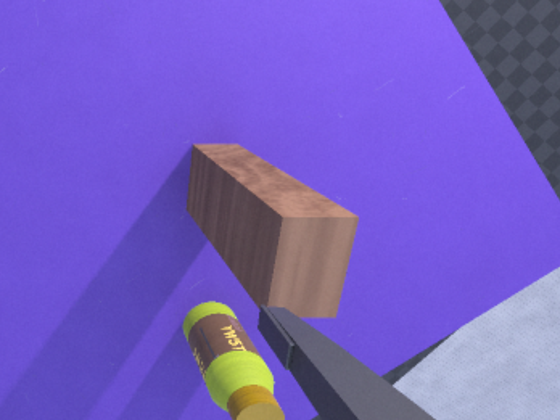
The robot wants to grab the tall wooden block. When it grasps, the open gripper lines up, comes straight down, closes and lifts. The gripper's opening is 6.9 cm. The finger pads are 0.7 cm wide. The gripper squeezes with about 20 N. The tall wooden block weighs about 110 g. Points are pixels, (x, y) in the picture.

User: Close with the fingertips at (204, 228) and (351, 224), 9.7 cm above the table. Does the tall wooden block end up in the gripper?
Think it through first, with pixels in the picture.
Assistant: Way in: clear.
The fingers overlap it by 3.2 cm from their tips.
Width at the pads: 2.9 cm
Once gripped, the pads press on it head-on.
Weight: about 110 g
Center of mass: (248, 212), 0.6 cm horizontally from the middle of where it's gripped
The pads can hold that.
Answer: Yes.
